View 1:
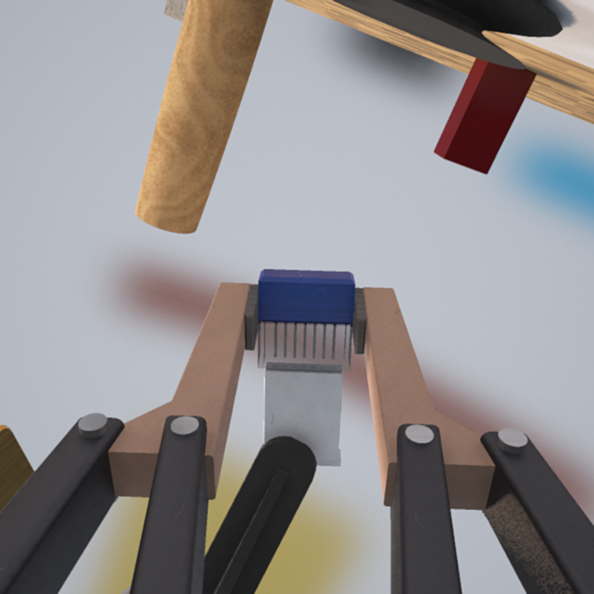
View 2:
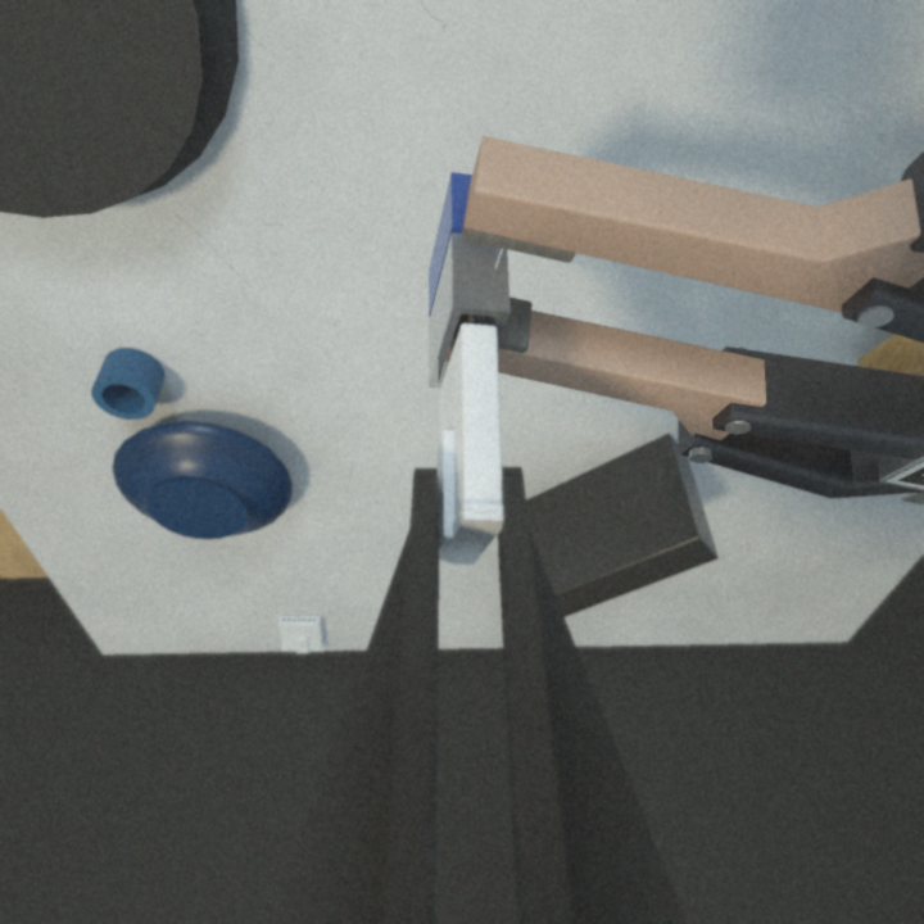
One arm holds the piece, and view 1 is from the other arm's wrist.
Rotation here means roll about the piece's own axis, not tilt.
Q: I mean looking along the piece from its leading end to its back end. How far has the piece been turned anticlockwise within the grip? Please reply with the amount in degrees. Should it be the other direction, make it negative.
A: +11
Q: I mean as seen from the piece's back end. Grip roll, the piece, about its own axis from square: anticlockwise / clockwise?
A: clockwise
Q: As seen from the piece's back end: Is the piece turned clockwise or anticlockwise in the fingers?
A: clockwise
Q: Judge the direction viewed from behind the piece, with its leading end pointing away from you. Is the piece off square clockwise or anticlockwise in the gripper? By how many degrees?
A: 11° clockwise
